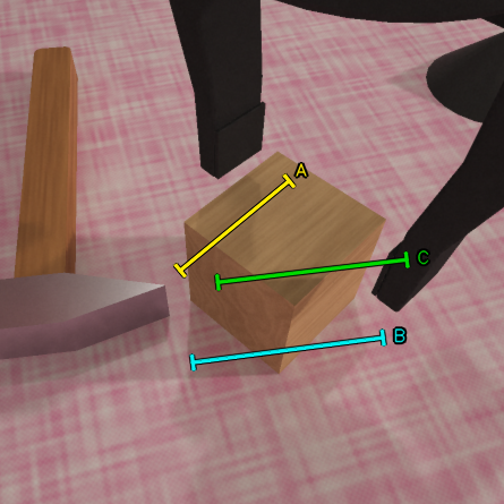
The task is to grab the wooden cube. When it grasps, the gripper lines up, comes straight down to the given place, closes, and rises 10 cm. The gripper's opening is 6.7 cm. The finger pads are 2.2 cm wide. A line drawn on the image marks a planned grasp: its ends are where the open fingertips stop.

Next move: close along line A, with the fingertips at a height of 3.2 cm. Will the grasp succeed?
Yes.
